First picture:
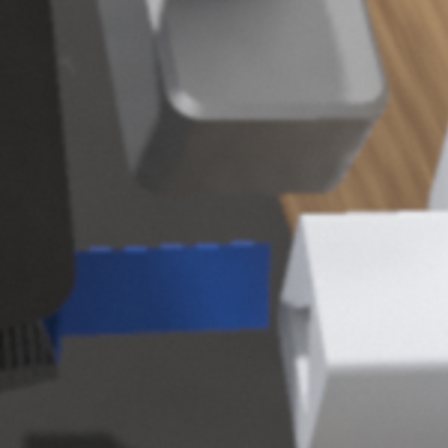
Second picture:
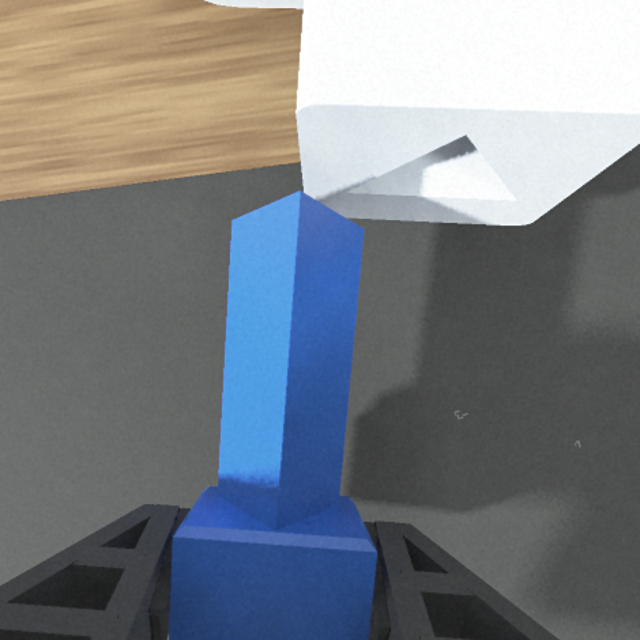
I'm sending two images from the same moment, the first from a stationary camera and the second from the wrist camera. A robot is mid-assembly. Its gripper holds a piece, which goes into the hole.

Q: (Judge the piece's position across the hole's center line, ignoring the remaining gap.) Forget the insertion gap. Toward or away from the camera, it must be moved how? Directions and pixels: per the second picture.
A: Toward the camera
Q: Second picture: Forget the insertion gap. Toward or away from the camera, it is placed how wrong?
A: Too far away from the camera
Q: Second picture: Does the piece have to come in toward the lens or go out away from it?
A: in
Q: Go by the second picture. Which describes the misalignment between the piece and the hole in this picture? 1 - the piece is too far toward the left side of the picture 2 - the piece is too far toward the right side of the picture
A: 1
